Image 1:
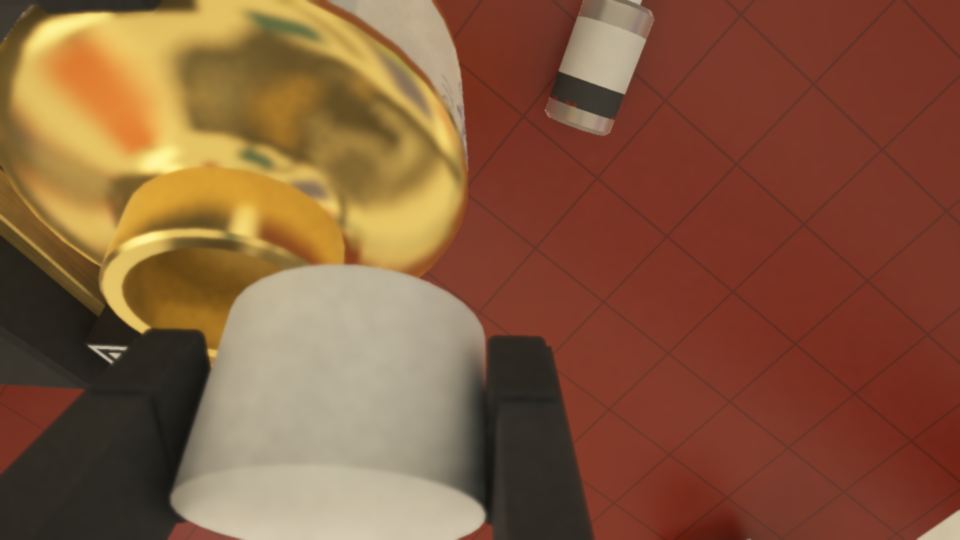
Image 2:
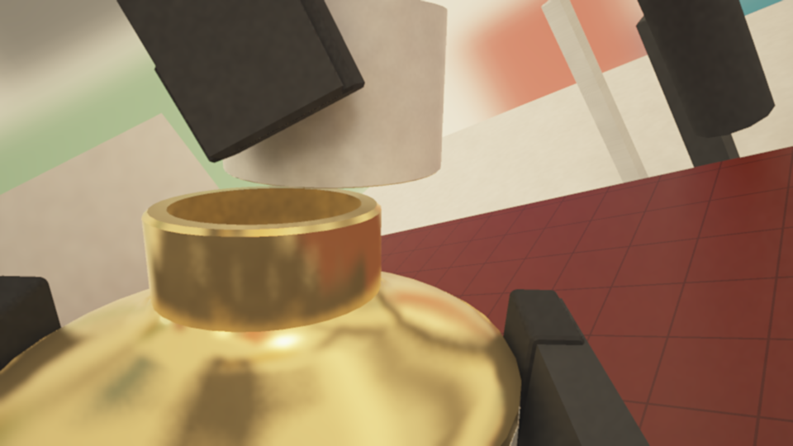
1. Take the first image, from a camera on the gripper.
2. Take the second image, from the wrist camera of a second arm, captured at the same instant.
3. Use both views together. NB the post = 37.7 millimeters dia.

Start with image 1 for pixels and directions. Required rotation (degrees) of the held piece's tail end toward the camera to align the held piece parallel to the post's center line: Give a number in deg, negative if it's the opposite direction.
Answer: 2

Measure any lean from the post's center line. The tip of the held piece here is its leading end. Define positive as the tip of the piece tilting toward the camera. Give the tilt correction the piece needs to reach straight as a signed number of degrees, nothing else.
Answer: -2

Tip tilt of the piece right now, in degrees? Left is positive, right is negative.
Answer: -4°

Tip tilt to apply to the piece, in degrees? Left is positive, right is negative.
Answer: +4°
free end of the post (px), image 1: [224, 306]
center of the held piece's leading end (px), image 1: [361, 339]
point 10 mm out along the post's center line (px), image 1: [212, 357]
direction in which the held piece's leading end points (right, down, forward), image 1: [-0.01, -0.79, 0.61]
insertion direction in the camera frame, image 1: [-0.08, -0.79, 0.61]
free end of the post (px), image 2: [268, 203]
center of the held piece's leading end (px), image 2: [335, 164]
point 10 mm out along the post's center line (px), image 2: [266, 142]
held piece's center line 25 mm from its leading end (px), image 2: [332, 36]
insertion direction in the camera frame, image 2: [-0.02, 0.97, 0.23]
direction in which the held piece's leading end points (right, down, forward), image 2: [-0.02, 0.95, 0.30]
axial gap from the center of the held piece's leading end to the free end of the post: 4 mm
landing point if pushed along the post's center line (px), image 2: [336, 183]
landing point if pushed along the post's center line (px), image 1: [362, 320]

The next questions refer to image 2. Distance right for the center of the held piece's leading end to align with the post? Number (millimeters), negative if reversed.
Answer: -12

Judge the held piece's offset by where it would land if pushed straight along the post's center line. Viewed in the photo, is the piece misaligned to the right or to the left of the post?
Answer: Right
